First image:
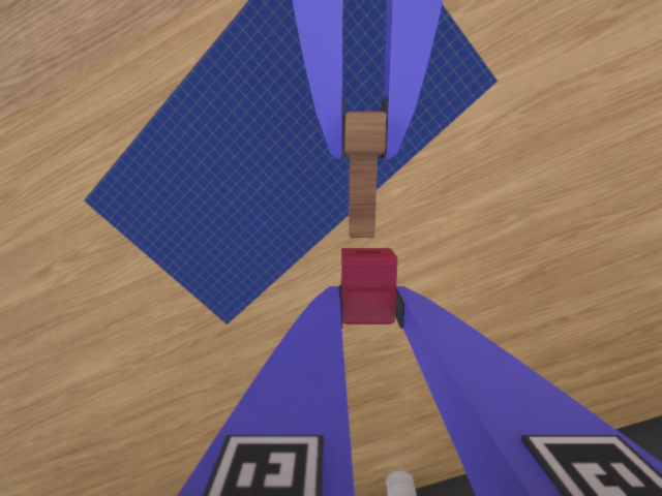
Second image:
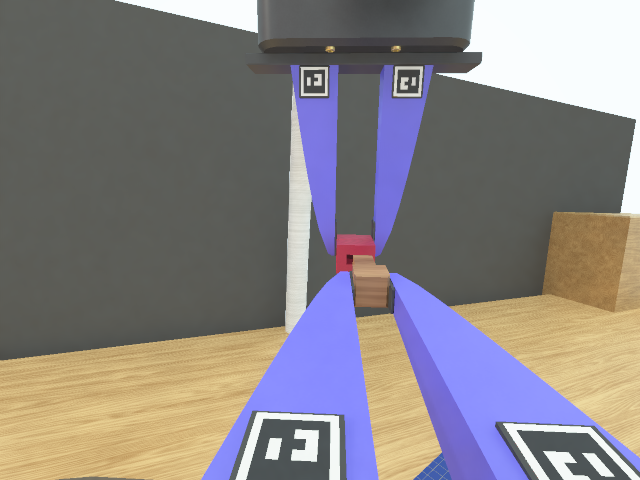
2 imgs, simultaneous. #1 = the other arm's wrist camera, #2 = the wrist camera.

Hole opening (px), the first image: (367, 252)
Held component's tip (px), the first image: (361, 236)
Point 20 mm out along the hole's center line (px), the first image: (369, 206)
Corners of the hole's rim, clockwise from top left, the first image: (354, 250), (379, 250), (381, 253), (355, 253)
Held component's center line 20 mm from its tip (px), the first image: (362, 189)
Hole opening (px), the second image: (355, 259)
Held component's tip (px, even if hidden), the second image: (362, 259)
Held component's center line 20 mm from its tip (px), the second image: (365, 270)
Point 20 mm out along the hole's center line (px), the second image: (357, 270)
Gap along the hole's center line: 7.3 mm
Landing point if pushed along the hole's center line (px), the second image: (361, 256)
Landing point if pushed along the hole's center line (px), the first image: (361, 253)

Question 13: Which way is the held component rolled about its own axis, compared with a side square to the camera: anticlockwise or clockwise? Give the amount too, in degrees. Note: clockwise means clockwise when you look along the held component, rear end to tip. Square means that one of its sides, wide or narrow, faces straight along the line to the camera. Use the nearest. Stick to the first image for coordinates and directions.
5° anticlockwise

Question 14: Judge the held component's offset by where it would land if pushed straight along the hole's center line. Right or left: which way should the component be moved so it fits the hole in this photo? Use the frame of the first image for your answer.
right

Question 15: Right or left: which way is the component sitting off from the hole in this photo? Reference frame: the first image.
left

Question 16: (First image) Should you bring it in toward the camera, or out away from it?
Out away from it

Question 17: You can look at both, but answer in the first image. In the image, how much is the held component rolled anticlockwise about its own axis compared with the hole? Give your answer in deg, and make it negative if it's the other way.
0

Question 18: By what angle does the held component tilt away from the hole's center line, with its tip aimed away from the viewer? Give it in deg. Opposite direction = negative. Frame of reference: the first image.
1
